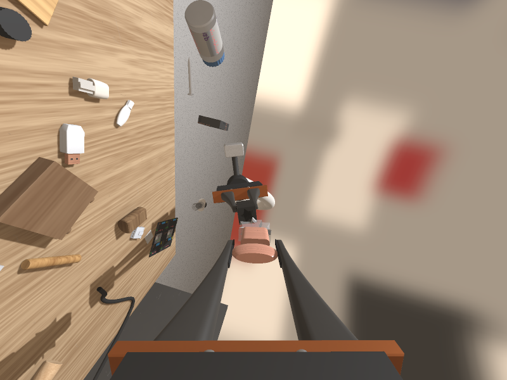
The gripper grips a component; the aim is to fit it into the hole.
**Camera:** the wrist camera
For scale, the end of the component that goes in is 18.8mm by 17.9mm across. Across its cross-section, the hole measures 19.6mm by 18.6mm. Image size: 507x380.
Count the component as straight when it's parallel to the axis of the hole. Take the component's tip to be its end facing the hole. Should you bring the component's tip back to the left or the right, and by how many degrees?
The left, 8°
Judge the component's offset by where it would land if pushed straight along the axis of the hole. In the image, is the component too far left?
No
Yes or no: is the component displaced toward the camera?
No
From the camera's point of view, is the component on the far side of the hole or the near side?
The far side
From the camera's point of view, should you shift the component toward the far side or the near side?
The near side
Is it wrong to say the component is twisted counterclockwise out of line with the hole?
Yes
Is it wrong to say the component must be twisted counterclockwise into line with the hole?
No
